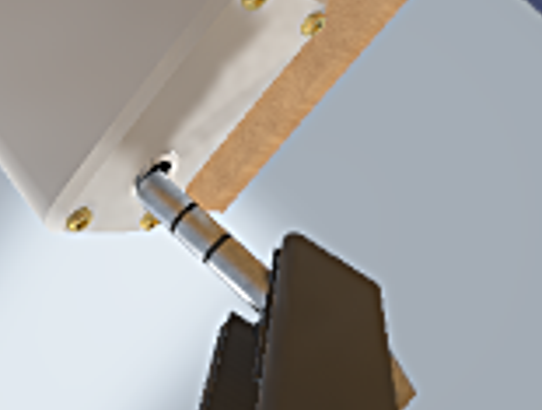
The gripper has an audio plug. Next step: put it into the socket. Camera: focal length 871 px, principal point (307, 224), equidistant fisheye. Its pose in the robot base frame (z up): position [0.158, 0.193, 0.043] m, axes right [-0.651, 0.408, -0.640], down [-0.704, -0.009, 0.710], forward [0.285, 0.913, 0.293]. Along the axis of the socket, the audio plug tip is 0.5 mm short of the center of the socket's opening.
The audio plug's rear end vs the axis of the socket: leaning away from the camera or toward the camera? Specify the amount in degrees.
Away, 5°
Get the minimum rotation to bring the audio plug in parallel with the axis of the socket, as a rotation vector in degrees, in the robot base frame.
[0, 4, 7]
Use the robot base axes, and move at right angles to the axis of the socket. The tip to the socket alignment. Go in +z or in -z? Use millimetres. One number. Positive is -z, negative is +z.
1.1
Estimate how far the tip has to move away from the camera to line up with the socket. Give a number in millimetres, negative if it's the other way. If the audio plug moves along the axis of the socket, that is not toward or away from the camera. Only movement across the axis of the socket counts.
1.8
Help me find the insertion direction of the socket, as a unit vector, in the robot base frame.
[1.00, 0.00, 0.00]
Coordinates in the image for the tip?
(144, 181)
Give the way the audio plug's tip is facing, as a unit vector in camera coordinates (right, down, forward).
[-0.74, -0.65, 0.18]
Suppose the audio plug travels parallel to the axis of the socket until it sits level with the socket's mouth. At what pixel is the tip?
(143, 179)
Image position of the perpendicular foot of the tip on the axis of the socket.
(156, 177)
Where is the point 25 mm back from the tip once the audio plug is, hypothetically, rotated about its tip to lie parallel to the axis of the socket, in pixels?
(240, 293)
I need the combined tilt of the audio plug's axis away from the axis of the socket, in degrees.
8°
